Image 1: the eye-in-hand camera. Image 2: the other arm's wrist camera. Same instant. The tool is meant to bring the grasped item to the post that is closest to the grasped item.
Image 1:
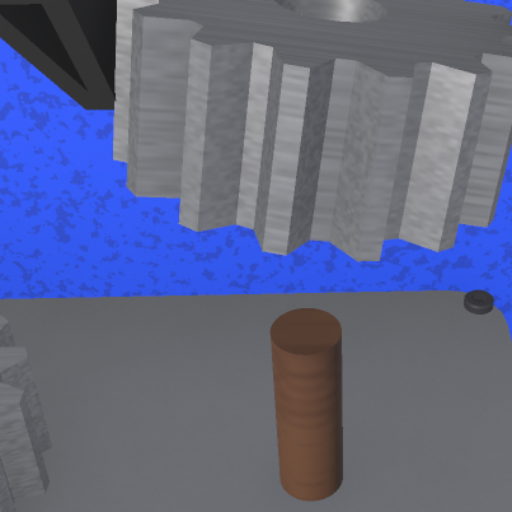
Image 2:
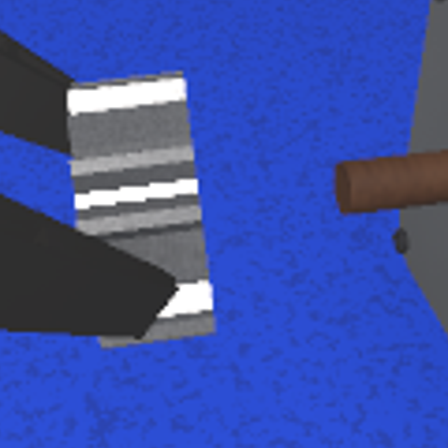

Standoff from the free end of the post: 31.5 mm
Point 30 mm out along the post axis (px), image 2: (207, 204)
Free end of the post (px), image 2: (342, 188)
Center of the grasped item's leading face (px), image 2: (198, 201)
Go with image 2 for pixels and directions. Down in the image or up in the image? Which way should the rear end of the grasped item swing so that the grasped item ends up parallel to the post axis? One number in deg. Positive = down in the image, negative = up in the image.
-1
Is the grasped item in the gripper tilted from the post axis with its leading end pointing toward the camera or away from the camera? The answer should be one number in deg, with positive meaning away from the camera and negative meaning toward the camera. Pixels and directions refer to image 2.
-11
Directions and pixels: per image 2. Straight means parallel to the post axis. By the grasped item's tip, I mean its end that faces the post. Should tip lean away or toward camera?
away
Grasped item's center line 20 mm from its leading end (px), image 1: (327, 28)
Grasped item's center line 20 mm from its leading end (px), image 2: (103, 213)
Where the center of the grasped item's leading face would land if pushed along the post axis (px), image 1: (314, 331)
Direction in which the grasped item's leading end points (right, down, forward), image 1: [-0.13, 0.86, 0.49]
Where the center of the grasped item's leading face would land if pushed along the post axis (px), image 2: (340, 184)
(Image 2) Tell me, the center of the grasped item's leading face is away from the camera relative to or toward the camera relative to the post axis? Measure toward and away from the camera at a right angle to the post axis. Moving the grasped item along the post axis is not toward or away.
Away
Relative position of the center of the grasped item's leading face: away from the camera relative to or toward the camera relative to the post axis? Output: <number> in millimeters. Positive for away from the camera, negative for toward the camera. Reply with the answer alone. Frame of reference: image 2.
+1.0
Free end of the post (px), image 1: (305, 330)
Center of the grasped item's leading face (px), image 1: (309, 165)
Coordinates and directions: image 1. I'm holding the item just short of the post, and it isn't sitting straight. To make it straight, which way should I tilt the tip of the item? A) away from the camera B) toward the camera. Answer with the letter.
A
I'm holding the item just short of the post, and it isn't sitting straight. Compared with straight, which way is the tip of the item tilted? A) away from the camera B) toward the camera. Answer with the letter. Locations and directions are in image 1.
B
